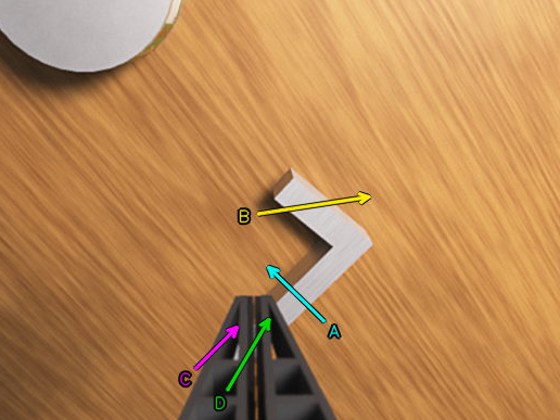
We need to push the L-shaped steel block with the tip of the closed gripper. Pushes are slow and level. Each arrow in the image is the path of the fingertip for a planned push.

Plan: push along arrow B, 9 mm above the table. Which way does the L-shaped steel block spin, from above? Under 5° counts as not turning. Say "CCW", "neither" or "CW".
CW
